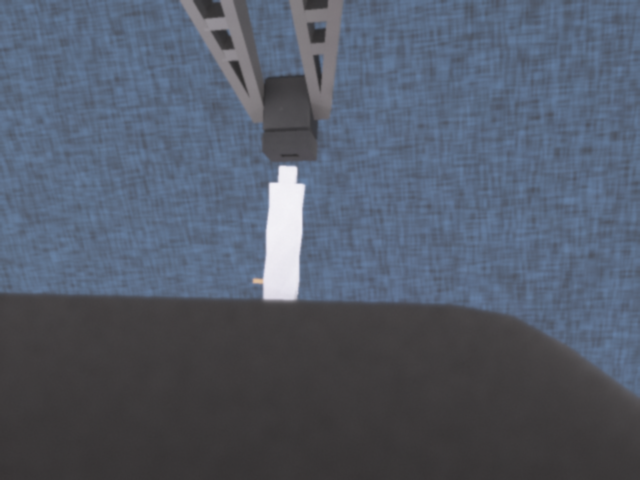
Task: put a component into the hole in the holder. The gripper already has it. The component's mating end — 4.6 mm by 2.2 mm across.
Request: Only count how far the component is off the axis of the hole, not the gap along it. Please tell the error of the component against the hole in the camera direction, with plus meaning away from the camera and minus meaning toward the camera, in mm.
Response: -16.8 mm
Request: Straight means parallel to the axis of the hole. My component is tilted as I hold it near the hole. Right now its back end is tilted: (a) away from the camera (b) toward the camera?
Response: a
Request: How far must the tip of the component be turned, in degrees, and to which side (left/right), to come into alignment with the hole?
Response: 2 degrees, left
